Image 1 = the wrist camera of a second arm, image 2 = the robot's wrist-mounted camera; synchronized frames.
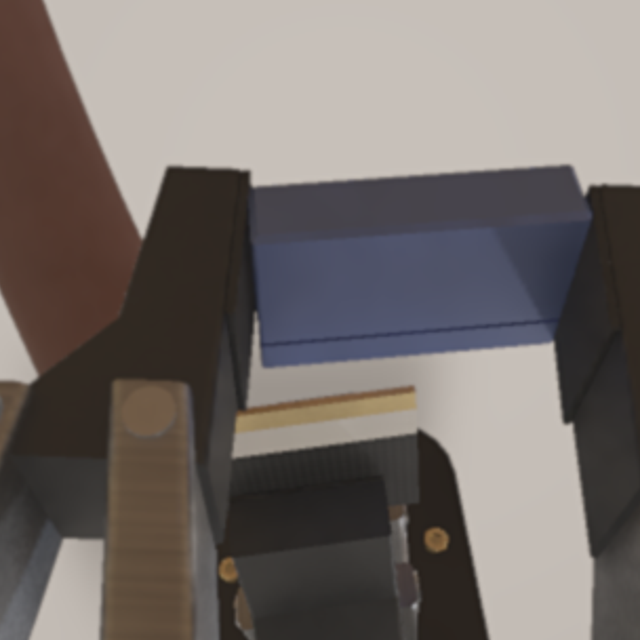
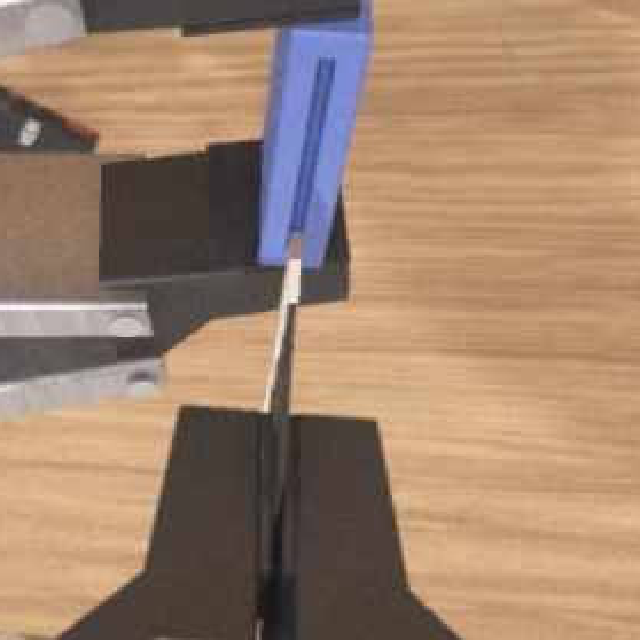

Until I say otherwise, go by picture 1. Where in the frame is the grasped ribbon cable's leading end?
(306,403)
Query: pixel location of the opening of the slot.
(404,330)
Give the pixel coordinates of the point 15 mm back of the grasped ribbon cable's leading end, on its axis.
(316,461)
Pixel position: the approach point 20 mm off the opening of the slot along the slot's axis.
(394,412)
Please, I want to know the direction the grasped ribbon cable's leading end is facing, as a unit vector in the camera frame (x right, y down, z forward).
[-0.07, -0.69, -0.72]
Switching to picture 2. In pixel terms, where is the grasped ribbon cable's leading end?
(281,323)
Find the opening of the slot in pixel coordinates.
(308,166)
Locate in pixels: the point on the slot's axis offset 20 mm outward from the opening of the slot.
(307,309)
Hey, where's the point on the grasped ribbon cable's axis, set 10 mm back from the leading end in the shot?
(276,391)
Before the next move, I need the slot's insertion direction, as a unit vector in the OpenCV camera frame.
[0.07, -0.85, 0.52]
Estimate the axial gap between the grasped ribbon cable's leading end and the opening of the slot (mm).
13
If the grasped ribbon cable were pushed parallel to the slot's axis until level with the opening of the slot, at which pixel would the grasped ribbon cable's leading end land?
(283,238)
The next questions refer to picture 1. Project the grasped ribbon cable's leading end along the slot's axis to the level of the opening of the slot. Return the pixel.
(305,348)
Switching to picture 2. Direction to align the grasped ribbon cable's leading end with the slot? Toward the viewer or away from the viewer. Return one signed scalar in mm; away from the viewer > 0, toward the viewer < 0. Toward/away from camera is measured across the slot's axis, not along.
-12
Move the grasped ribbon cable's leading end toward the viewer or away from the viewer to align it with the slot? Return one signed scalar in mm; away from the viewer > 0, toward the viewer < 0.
-12
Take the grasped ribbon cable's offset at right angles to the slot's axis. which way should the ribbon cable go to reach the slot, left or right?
right
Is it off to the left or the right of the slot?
left
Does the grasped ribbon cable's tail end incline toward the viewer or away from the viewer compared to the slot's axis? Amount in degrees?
5° toward
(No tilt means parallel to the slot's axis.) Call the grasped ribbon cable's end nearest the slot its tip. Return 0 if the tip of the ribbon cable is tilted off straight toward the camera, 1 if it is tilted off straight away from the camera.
1
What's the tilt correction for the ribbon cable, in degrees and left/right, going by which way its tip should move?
2° left
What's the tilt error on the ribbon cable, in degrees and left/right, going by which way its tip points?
2° right
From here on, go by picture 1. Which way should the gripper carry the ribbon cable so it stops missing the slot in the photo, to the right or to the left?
It should carry it to the right.
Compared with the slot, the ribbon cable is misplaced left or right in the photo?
Left
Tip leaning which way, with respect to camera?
Away from the camera.
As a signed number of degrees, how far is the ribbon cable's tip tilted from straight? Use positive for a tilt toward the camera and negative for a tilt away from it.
-2°
